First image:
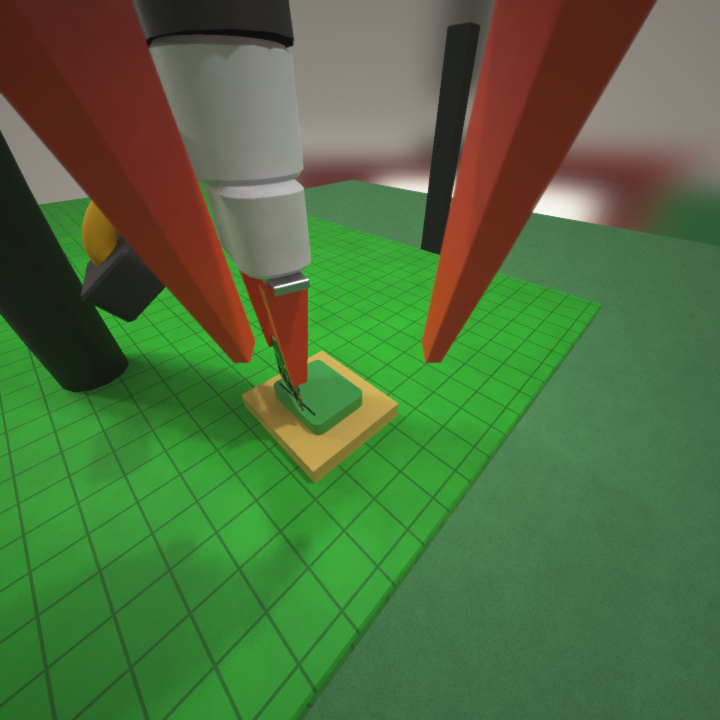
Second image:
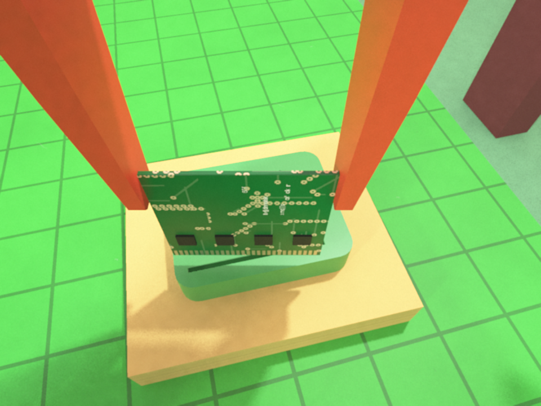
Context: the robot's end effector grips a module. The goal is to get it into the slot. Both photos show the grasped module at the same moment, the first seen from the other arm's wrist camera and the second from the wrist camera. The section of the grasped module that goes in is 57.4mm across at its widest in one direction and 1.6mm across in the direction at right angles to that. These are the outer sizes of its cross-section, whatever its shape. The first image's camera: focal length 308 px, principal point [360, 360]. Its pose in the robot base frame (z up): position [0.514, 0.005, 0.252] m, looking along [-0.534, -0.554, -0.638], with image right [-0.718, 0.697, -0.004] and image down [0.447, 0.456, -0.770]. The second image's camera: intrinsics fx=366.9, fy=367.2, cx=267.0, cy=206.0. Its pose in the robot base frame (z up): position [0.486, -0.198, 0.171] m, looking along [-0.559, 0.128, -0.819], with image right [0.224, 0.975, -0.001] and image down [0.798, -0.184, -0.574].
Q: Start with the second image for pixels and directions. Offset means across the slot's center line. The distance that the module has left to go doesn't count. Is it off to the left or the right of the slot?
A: left

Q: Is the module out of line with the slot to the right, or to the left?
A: left

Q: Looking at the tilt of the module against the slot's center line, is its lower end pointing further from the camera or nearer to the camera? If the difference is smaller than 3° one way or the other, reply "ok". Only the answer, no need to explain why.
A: ok

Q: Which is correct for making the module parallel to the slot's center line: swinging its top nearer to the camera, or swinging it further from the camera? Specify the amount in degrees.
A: 0°

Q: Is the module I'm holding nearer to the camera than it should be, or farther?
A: It's nearer than it should be.

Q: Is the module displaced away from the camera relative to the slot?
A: No

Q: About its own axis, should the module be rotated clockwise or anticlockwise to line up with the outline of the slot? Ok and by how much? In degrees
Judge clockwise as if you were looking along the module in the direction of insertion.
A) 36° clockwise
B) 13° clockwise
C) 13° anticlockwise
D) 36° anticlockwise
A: C

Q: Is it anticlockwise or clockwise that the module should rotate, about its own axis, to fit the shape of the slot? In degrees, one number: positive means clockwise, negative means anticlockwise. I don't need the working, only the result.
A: -13

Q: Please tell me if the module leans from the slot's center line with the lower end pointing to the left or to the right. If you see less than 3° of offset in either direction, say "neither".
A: neither

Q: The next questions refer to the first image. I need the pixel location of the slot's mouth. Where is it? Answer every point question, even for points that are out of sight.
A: [296, 398]

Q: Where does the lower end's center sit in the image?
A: [291, 391]

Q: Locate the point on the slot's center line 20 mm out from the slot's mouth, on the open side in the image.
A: [293, 383]

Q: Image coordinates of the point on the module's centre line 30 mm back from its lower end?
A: [285, 367]

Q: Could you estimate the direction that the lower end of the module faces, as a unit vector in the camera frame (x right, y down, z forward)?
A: [0.01, 0.77, 0.64]

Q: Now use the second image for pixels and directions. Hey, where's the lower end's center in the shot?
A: [246, 253]

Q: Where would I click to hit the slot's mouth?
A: [257, 255]

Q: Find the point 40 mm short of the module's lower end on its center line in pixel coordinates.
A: [240, 192]

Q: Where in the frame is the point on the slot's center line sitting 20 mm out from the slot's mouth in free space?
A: [256, 230]

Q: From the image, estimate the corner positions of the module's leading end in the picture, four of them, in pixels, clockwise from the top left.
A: [176, 251], [317, 251], [317, 255], [176, 255]

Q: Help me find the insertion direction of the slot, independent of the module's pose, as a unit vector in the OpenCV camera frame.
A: [0.00, 0.57, 0.82]

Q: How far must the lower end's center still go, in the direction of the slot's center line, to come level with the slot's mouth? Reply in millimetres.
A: 8 mm

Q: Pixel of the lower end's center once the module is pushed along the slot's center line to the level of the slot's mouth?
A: [247, 262]

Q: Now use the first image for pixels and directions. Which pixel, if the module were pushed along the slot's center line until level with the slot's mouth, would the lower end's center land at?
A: [292, 397]
